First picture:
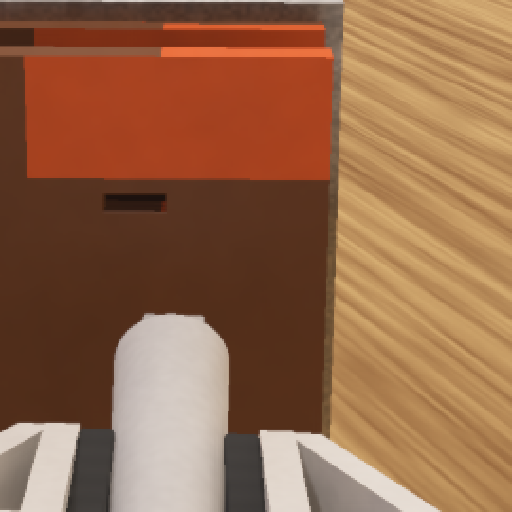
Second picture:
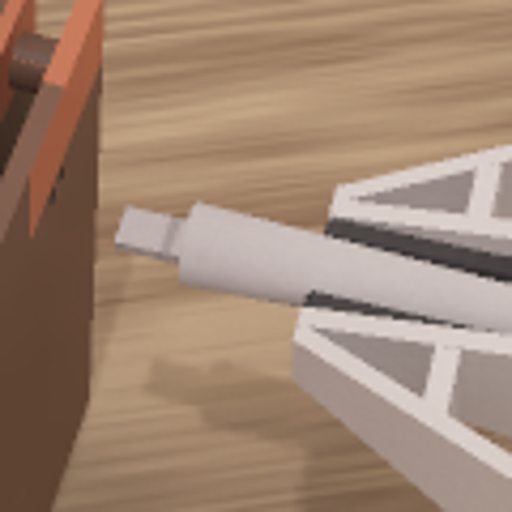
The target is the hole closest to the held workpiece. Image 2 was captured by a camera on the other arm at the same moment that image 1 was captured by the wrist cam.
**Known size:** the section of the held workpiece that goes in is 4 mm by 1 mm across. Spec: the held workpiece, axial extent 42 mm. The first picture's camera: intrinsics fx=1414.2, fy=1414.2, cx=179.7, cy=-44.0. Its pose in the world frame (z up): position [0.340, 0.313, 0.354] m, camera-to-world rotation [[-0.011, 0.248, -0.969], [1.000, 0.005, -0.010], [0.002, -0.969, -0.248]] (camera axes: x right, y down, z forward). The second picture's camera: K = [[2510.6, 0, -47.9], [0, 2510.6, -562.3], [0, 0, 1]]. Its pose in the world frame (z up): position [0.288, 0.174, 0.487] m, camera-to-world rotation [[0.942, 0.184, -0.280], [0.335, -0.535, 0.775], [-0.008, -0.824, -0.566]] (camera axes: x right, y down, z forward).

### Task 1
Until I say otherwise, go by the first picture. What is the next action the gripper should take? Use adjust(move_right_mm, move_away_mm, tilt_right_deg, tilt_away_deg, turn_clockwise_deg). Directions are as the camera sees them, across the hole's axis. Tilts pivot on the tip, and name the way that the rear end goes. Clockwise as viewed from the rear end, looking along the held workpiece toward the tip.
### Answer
adjust(-3.2, -6.2, 0, 5, -2)
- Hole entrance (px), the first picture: (134, 203)
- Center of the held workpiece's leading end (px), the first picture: (173, 321)
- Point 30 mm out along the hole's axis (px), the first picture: (109, 455)
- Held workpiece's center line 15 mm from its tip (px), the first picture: (169, 432)
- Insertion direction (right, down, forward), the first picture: [0.01, -0.25, 0.97]
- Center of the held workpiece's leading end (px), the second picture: (120, 227)
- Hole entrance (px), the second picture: (56, 189)
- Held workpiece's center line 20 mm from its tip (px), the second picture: (347, 279)
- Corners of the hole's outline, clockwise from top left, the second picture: (64, 164), (63, 174), (48, 214), (48, 203)
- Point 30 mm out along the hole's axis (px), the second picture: (404, 286)
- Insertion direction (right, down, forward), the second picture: [-0.94, -0.18, 0.28]
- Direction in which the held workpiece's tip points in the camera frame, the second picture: [-0.94, -0.12, 0.33]
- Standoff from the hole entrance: 5 mm
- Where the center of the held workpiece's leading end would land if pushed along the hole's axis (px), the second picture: (64, 212)
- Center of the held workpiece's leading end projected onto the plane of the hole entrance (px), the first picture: (174, 285)
